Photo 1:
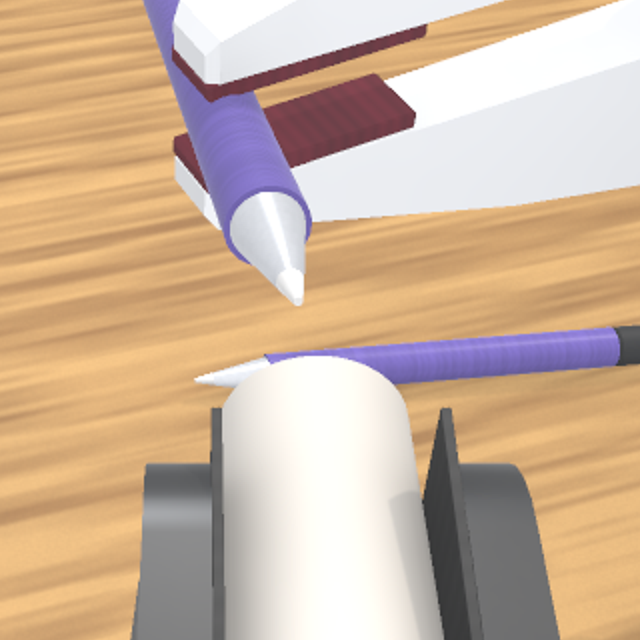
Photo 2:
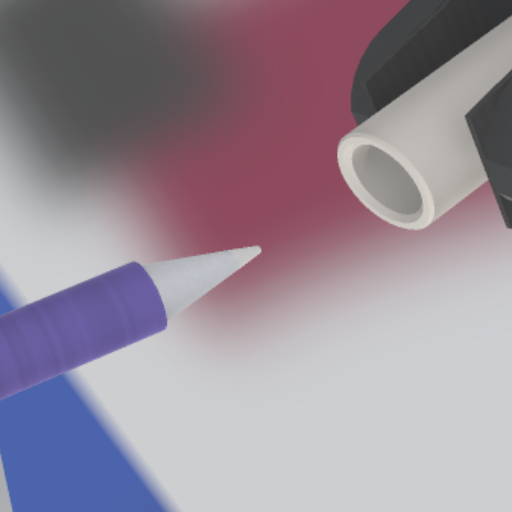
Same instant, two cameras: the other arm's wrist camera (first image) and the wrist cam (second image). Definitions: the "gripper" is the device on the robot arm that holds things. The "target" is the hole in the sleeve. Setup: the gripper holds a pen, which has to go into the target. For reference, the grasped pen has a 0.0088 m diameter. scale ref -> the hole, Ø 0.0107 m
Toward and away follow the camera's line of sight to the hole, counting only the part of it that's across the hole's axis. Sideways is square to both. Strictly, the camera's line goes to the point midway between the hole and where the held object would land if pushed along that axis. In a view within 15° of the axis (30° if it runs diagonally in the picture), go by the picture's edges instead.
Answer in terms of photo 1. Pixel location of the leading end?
[298, 301]

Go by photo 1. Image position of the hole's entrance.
[312, 425]

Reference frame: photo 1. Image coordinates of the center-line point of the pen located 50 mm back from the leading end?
[216, 101]

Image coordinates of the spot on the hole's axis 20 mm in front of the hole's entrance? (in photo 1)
[299, 271]

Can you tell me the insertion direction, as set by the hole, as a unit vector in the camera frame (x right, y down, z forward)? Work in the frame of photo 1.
[0.00, 0.64, -0.77]

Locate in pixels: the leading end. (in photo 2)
[259, 249]

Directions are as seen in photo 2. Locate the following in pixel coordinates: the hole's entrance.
[381, 182]

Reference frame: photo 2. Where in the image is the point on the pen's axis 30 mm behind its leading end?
[39, 340]

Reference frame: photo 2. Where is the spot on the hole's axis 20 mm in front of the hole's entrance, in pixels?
[265, 268]

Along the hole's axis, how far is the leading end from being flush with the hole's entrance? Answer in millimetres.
20.1 mm

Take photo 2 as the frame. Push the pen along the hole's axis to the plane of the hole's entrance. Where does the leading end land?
[377, 162]

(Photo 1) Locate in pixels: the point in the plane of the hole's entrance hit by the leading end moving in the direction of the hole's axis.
[311, 456]

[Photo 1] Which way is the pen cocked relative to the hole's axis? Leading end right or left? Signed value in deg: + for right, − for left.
9

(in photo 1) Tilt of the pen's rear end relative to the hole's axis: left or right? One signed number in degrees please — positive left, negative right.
9

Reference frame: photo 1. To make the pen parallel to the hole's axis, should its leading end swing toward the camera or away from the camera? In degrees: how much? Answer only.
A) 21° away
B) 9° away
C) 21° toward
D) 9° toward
B

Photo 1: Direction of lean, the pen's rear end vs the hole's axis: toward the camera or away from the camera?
Away

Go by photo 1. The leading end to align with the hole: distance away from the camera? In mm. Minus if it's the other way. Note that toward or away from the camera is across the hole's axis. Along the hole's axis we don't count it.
-3.4

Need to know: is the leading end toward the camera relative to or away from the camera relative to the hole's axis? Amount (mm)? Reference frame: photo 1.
Away, 3.4 mm

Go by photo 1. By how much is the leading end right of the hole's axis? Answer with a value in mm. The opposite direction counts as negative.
-0.3

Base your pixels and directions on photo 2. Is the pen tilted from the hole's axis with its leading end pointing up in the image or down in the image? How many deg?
Down, 12°

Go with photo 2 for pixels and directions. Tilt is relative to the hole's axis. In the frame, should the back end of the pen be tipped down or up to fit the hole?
down

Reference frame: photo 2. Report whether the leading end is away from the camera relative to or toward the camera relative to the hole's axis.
Toward

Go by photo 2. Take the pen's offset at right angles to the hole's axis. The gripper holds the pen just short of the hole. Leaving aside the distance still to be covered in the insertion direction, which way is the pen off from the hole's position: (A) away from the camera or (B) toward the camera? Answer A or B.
B
